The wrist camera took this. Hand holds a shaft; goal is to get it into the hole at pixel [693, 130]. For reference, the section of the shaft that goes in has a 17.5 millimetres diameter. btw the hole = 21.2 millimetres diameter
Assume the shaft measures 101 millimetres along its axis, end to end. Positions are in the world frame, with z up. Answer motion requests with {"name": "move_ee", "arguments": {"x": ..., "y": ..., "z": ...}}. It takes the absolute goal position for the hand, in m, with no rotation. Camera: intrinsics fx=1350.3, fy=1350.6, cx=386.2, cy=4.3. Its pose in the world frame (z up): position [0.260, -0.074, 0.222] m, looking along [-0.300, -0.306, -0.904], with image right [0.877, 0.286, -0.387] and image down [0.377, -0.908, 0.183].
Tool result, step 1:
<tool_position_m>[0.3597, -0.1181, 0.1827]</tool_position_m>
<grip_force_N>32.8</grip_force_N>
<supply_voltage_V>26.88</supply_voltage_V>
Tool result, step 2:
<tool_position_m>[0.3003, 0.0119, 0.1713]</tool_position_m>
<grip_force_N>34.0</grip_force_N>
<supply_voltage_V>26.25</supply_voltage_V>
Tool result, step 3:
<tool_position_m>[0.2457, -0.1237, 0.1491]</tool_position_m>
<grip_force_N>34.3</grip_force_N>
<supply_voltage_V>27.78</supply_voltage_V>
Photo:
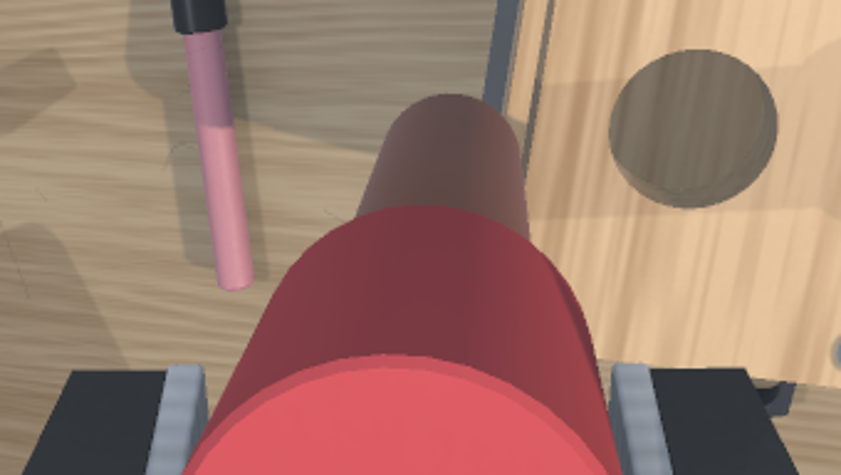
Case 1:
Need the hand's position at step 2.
[0.3003, 0.0119, 0.1713]
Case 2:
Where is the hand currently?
[0.2457, -0.1237, 0.1491]
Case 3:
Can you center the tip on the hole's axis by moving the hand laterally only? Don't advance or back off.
{"name": "move_ee", "arguments": {"x": 0.2715, "y": -0.1116, "z": 0.1377}}
